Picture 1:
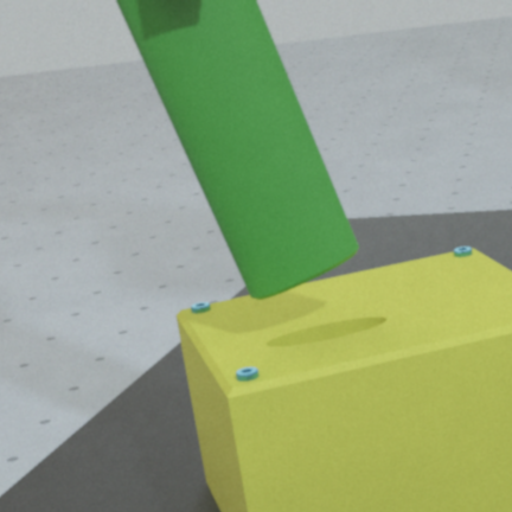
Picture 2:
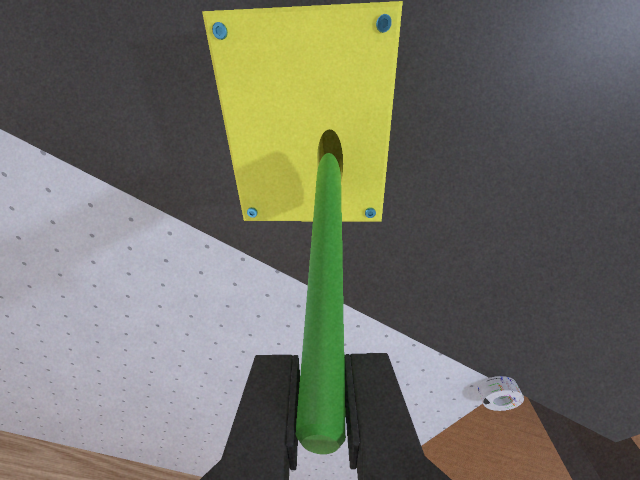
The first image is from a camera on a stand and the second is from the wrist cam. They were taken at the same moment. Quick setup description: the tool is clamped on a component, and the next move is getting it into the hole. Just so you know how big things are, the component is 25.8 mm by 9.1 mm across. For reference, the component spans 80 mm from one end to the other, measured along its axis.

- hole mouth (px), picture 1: [327, 331]
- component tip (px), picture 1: [307, 276]
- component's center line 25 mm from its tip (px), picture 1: [261, 172]
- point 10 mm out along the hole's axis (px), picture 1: [320, 288]
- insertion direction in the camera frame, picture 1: [0.13, 0.94, 0.31]
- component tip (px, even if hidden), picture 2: [328, 182]
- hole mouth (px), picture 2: [330, 164]
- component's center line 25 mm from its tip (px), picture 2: [327, 230]
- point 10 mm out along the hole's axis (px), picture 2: [328, 173]
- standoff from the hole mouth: 13.2 mm
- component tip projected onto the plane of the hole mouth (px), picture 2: [330, 170]
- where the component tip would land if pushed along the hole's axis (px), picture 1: [316, 334]
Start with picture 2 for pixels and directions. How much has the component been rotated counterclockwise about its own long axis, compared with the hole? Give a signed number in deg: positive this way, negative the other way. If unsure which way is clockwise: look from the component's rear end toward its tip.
-1
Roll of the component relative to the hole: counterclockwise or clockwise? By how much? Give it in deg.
1° clockwise
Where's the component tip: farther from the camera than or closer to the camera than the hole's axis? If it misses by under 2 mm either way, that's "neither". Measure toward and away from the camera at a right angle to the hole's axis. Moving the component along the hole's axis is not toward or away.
farther
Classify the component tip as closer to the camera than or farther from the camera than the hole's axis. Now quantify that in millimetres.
2.5 mm farther
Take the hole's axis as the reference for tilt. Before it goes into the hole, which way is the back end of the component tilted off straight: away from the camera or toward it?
The back end is tilted 14° away from the camera.
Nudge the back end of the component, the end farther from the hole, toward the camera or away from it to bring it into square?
Toward the camera
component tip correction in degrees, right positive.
3
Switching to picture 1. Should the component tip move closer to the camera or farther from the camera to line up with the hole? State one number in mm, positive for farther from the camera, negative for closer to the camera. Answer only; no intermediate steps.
+0.6
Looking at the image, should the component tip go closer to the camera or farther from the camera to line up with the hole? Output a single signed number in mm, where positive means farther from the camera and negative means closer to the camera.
+0.6
